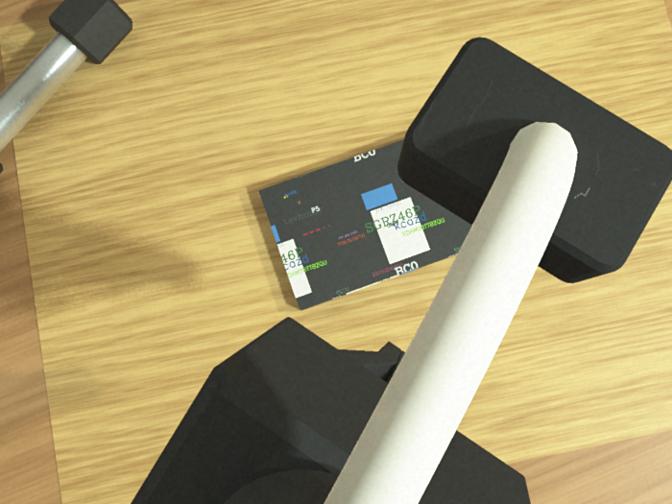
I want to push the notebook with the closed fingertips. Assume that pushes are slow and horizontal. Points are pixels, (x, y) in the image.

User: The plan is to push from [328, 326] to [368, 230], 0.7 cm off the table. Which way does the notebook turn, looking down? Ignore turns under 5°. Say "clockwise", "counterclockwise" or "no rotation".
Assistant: clockwise
